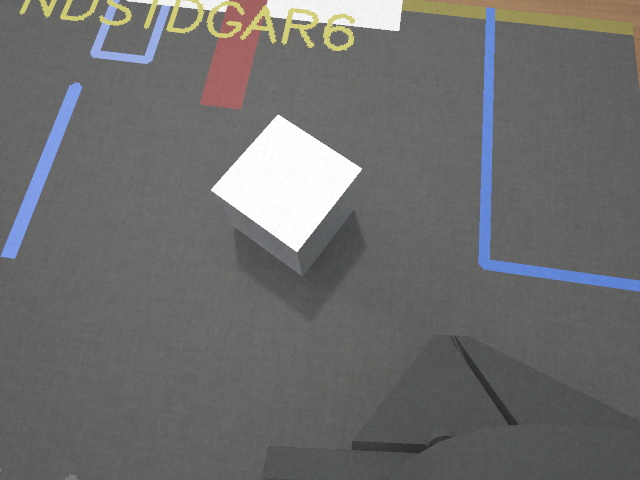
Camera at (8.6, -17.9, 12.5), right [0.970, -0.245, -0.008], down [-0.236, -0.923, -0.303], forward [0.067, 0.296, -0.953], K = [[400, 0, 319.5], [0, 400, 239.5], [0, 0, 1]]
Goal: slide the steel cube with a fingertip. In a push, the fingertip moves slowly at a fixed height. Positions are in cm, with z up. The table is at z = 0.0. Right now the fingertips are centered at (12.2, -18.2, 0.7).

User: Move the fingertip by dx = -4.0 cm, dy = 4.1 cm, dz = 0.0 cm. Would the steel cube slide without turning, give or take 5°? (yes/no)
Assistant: no
